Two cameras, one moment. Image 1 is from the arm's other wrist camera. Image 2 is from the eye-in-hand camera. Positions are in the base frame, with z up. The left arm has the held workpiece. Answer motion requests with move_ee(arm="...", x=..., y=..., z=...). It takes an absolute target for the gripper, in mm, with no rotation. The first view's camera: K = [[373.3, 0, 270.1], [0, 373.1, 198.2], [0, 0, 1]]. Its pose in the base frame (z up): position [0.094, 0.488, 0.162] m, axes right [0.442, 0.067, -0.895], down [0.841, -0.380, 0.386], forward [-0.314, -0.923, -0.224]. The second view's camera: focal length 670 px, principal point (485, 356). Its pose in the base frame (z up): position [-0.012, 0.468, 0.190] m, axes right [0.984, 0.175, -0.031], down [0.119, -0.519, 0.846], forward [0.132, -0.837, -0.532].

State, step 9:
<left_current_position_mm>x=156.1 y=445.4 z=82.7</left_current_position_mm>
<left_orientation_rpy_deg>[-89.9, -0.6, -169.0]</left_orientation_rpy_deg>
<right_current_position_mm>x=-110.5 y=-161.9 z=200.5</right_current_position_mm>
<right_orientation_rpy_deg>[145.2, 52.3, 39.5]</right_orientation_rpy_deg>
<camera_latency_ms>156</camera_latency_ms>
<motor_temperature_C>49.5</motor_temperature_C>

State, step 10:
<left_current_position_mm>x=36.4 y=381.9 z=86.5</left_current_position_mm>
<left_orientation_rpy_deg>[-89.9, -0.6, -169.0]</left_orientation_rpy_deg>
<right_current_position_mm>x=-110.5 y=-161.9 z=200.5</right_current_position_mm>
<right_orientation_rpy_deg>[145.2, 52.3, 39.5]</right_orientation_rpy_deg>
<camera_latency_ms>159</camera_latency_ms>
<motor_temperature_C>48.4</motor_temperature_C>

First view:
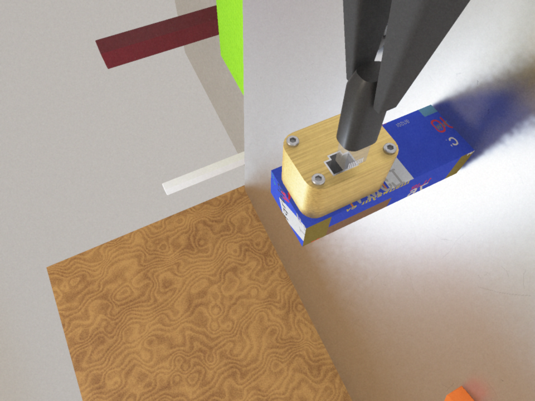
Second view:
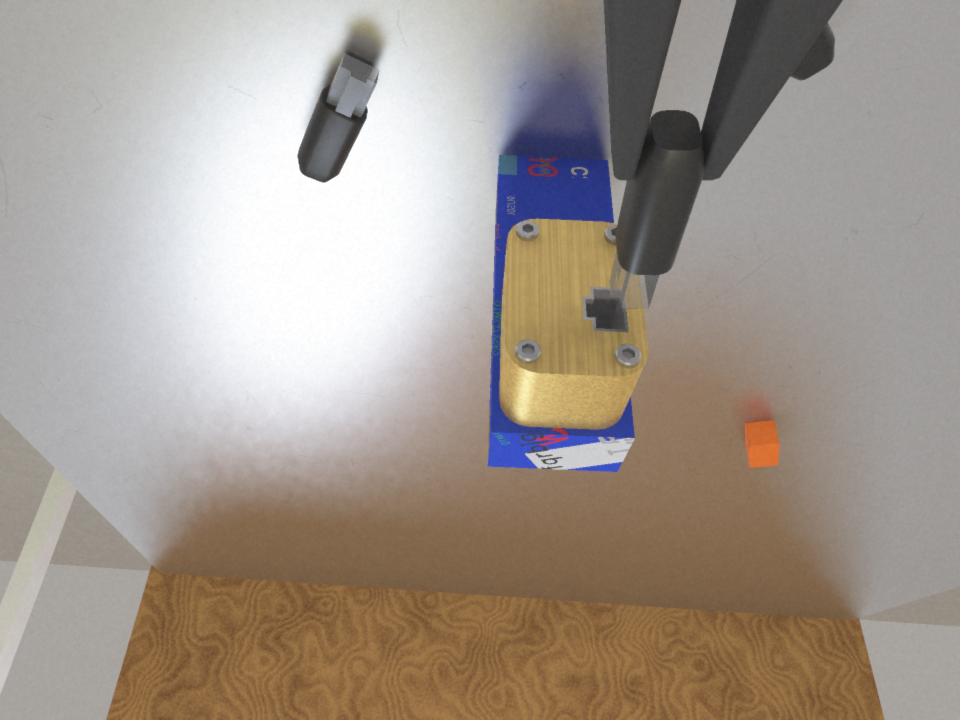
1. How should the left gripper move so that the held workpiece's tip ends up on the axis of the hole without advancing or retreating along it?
move_ee(arm="left", x=32.0, y=381.3, z=87.1)
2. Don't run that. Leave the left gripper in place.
move_ee(arm="left", x=36.4, y=381.9, z=86.5)
